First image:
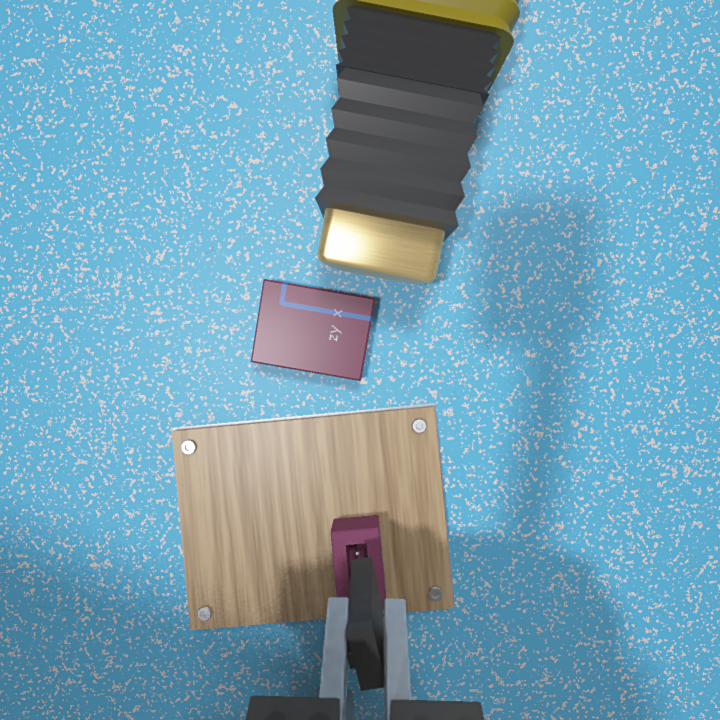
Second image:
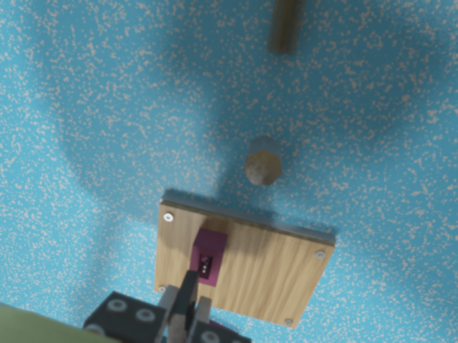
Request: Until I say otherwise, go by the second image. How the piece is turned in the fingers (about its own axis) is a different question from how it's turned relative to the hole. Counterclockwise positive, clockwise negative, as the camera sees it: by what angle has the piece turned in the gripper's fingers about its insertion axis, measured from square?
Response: 12°

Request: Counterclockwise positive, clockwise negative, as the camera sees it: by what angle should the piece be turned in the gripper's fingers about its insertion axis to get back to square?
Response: -12°

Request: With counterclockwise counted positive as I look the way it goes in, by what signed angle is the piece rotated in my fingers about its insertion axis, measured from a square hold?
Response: 12°

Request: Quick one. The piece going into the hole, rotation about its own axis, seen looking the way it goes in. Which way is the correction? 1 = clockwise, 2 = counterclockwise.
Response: 1

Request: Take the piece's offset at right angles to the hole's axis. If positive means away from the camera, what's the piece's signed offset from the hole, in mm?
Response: +1.3 mm

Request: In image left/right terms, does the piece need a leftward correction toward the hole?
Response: No

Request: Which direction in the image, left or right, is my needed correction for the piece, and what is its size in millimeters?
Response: Right, 2.7 mm

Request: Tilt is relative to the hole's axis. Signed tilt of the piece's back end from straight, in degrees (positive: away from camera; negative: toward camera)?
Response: -13°

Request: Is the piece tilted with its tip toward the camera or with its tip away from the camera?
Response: It's tilted 13° with its tip away from the camera.
